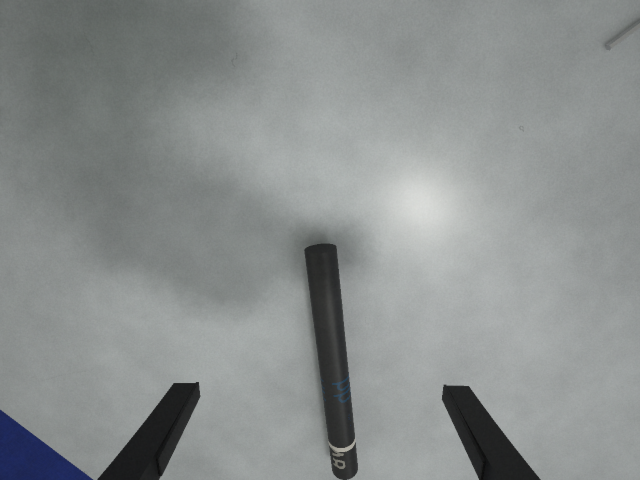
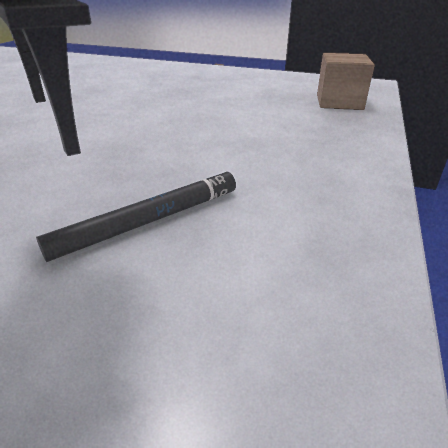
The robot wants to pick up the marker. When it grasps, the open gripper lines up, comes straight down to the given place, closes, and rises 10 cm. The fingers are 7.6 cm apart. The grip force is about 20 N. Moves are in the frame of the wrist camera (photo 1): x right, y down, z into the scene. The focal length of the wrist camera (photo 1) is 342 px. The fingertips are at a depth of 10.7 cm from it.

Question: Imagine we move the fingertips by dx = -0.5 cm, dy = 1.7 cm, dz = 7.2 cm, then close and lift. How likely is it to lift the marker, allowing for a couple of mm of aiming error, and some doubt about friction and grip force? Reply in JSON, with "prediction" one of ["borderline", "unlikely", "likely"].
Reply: {"prediction": "unlikely"}

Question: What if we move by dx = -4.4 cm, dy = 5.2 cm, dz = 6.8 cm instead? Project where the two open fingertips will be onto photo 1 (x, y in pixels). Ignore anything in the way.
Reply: (160, 431) and (308, 433)

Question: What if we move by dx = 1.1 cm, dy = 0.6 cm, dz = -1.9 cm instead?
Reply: (215, 446) and (512, 449)

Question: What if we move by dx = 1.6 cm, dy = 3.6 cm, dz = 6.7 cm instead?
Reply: (278, 402) and (427, 404)

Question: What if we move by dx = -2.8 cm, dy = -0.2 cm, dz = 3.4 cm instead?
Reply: (160, 348) and (344, 350)

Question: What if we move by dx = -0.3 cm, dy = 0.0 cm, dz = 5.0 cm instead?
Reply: (231, 341) and (396, 343)
